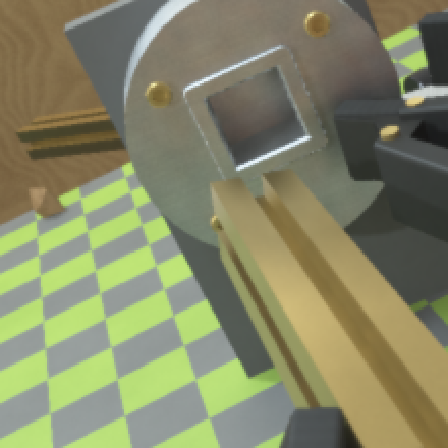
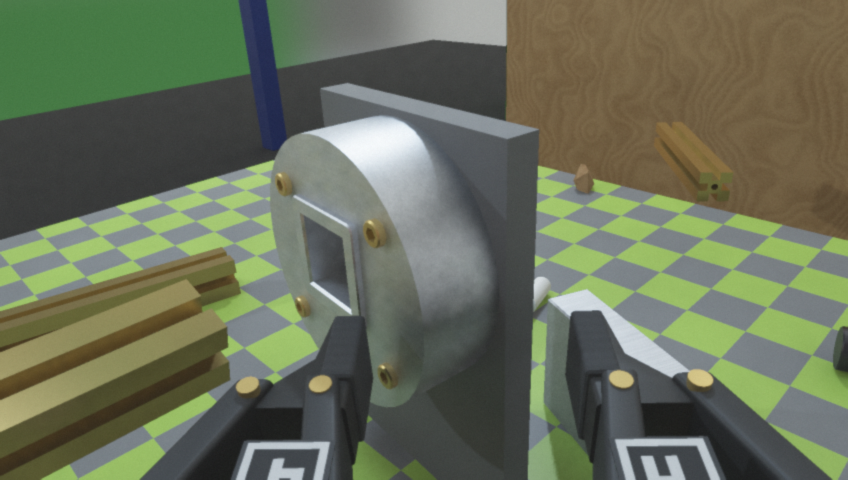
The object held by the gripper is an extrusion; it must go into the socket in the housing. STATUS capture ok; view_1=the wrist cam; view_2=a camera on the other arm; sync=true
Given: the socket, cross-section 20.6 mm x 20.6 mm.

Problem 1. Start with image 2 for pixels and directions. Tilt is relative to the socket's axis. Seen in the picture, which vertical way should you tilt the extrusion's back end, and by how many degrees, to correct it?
Up, 3°

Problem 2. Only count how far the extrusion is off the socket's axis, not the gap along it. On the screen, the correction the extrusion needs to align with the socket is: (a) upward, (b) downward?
(a) upward

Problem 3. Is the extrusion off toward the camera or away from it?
away

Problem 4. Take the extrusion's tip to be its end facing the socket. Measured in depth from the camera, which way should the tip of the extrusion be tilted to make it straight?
Toward the camera

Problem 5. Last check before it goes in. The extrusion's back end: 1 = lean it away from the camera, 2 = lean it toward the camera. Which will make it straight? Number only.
1

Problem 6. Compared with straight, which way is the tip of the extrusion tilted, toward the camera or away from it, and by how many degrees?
Away from the camera, 5°
